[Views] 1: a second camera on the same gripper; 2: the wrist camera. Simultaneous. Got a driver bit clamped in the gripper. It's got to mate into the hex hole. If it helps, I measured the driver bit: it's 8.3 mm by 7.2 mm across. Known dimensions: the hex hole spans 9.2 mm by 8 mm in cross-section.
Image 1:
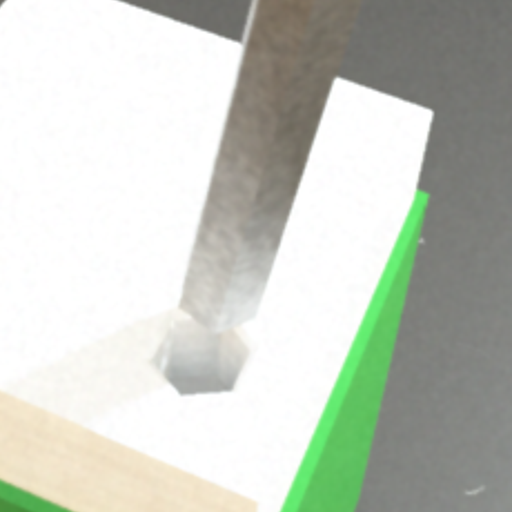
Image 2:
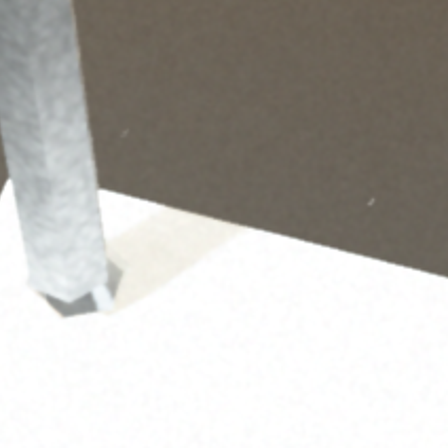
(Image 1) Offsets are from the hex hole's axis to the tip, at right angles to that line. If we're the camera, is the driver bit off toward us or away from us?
away from us
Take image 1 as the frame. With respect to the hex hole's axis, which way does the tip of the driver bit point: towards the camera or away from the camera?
away
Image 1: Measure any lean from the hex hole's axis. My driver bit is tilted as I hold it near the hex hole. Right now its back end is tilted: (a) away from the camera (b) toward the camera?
b
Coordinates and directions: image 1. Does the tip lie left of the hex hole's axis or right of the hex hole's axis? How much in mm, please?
right, 1.0 mm
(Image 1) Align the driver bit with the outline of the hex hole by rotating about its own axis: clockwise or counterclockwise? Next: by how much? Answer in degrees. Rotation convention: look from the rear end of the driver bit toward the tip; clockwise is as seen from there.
clockwise, 18°
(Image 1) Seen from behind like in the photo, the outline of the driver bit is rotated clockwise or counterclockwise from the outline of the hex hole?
counterclockwise
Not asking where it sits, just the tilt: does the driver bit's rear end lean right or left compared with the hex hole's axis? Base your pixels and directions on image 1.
right
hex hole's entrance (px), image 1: (202, 351)
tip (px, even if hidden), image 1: (218, 296)
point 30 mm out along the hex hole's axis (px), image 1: (223, 122)
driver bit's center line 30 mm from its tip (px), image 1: (283, 75)
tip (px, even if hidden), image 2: (69, 269)
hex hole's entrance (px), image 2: (77, 275)
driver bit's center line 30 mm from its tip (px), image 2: (28, 19)
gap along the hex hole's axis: 4.4 mm
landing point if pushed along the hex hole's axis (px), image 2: (68, 299)
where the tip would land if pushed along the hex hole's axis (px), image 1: (215, 326)
